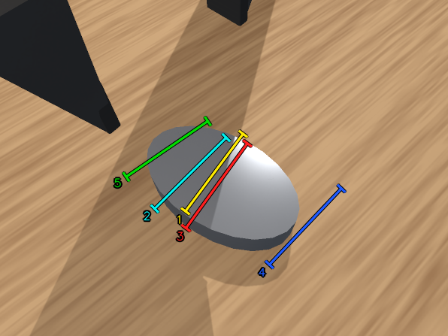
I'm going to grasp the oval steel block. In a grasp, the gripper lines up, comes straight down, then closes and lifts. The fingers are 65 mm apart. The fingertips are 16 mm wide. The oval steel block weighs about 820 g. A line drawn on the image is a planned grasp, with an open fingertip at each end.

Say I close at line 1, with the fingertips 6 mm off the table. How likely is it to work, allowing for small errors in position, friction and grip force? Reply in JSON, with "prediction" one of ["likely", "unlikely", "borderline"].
{"prediction": "unlikely"}
